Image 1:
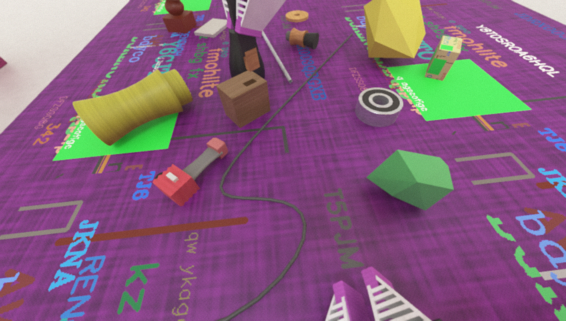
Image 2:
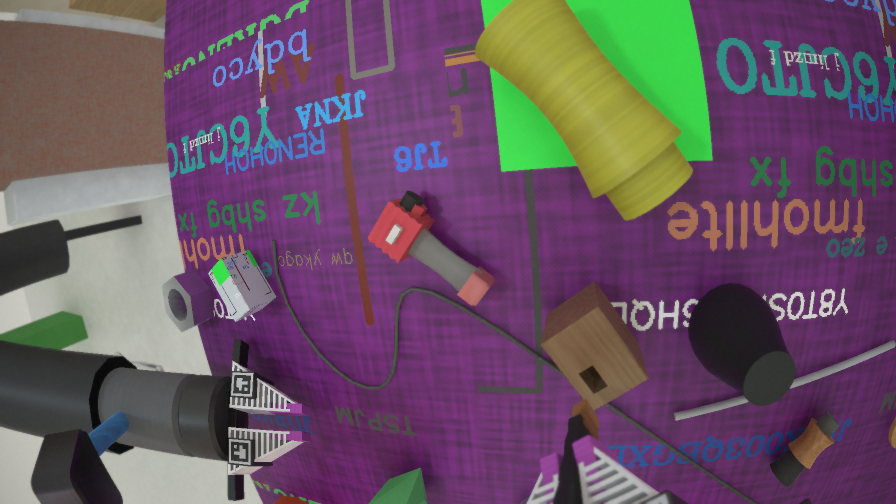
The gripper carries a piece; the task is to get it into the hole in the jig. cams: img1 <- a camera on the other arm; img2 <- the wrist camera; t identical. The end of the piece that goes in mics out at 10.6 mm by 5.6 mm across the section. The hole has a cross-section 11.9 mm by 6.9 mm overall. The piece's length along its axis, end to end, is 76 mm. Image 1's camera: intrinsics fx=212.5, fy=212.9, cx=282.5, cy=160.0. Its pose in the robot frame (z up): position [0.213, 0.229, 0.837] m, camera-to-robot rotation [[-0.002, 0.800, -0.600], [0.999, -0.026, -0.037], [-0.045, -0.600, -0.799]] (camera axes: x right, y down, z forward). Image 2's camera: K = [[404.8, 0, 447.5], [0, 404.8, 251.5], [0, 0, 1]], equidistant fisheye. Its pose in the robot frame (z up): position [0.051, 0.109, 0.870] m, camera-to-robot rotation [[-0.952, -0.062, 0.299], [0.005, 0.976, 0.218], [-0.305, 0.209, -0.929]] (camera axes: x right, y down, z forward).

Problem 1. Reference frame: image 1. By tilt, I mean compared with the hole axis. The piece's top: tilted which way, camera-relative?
Toward the camera.
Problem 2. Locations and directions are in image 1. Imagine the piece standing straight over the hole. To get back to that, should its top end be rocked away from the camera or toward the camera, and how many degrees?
Away from the camera, 2 degrees.
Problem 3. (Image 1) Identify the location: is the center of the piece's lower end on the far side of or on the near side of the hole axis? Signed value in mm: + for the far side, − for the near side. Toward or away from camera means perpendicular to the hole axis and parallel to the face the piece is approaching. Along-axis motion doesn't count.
-3
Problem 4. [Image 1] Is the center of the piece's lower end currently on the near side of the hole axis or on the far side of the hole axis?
Near side
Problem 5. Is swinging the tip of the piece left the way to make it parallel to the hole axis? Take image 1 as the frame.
Yes
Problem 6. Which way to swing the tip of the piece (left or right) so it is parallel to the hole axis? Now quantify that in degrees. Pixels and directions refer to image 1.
Left, 3 degrees
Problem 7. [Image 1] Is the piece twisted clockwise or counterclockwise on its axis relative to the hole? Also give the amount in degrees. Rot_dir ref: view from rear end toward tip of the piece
Clockwise, 4 degrees
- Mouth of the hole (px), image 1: (249, 82)
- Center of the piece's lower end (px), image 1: (253, 68)
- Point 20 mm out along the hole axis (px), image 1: (245, 61)
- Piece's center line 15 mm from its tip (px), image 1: (249, 51)
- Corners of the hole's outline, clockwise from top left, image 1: (242, 83), (252, 78), (257, 81), (246, 86)
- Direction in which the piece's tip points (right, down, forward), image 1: [0.10, 0.56, 0.82]
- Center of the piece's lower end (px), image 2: (586, 411)
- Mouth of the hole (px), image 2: (593, 380)
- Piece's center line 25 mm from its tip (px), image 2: (582, 450)
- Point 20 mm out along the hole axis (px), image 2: (593, 407)
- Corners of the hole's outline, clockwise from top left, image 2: (578, 373), (592, 365), (608, 386), (593, 394)
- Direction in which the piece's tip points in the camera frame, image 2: [0.34, -0.16, 0.93]
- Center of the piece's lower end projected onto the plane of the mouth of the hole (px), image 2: (586, 391)
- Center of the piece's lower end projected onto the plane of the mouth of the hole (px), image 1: (255, 83)
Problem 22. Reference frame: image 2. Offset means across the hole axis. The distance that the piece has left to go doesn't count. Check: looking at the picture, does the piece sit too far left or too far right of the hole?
Too far left
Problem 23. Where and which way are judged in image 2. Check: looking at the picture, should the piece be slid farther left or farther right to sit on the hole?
Farther right
